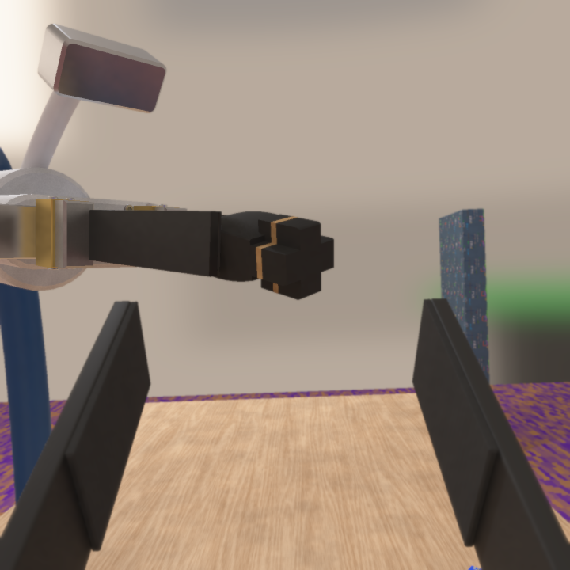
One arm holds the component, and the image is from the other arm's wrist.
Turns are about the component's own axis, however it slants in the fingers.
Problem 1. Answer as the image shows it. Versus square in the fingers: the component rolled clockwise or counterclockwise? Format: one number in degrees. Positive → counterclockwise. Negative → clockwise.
13.0

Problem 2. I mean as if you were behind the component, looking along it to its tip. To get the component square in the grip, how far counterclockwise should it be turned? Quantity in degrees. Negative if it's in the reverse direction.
13.0

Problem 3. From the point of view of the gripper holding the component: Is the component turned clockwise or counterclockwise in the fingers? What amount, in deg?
Clockwise, 13.0°
